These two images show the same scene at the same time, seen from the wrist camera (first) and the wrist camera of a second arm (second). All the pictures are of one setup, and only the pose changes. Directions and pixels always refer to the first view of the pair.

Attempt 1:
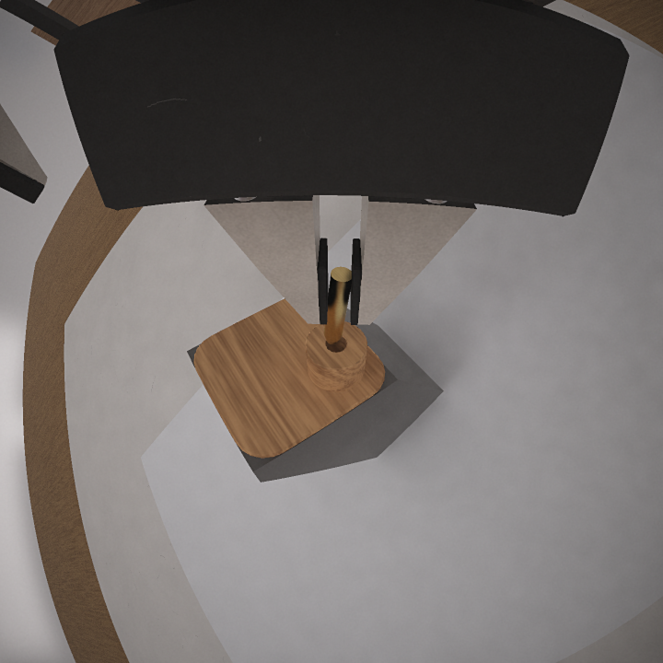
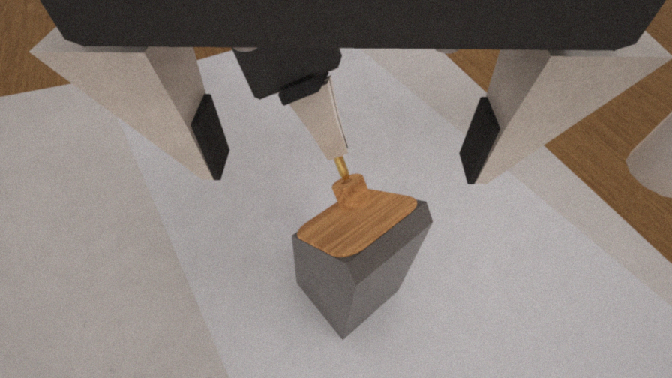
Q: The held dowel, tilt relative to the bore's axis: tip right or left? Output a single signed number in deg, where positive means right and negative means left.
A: -5

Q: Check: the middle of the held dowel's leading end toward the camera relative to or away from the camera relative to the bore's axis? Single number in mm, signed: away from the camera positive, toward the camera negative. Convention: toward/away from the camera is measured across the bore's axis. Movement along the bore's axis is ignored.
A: 0

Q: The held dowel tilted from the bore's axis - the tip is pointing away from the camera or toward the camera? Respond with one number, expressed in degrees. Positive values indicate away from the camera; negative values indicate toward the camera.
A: 0

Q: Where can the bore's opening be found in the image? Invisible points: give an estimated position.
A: [336, 343]

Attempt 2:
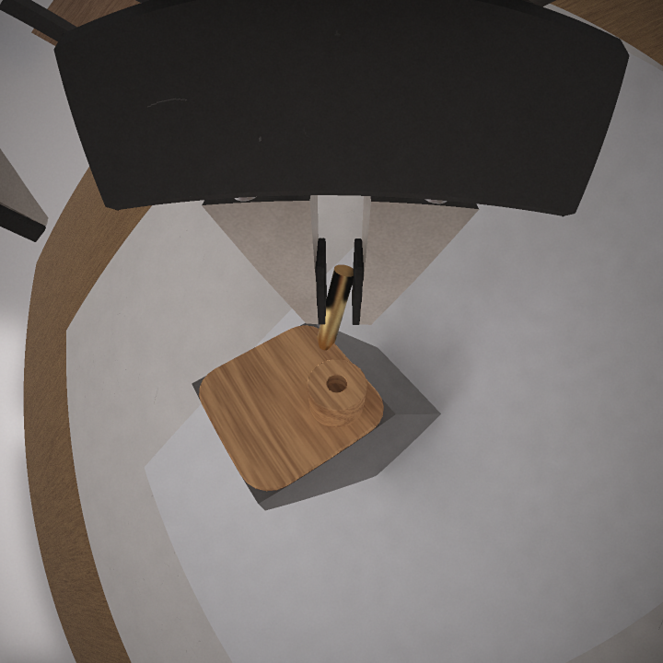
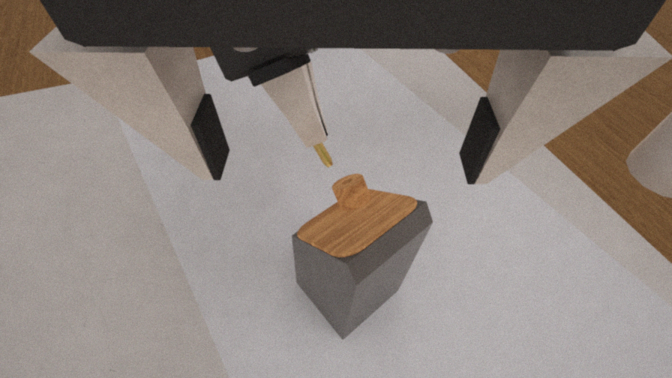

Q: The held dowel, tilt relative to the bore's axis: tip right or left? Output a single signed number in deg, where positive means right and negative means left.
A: -12

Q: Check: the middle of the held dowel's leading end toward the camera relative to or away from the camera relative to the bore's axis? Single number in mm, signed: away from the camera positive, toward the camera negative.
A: 6

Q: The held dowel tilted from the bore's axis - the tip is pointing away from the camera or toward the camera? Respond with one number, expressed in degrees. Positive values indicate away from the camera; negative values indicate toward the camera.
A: -9

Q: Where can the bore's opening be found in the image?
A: [336, 383]

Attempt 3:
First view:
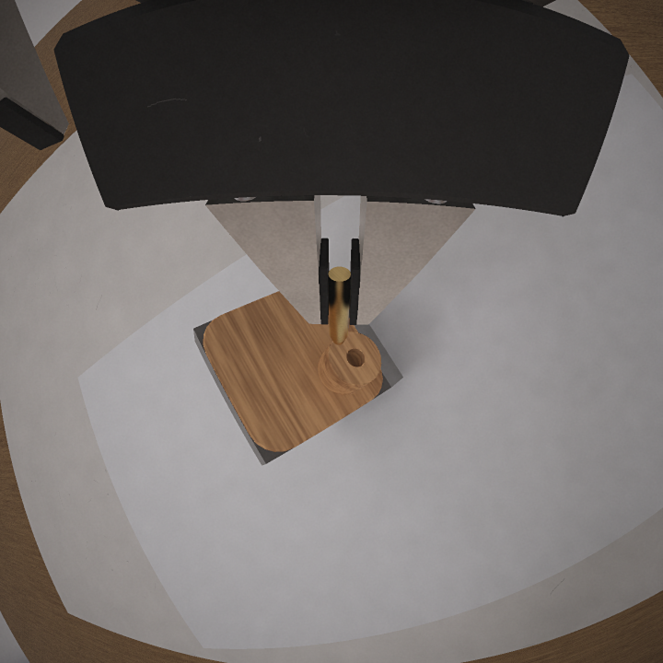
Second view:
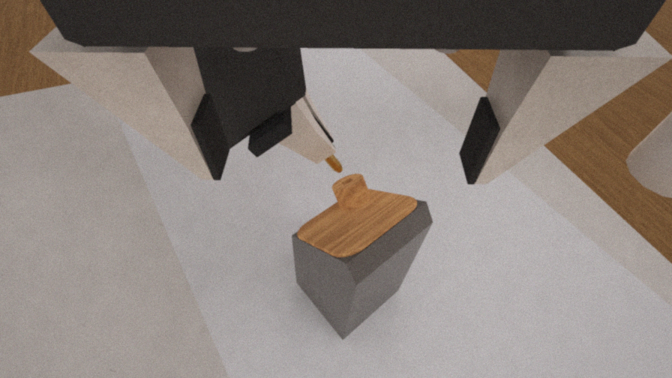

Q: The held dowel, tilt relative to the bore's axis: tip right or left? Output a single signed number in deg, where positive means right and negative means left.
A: 17

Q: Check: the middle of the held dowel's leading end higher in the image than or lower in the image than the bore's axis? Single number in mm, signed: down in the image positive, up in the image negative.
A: -1

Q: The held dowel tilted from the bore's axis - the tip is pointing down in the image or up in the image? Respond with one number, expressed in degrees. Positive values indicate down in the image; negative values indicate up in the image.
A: 14

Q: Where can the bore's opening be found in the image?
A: [355, 357]
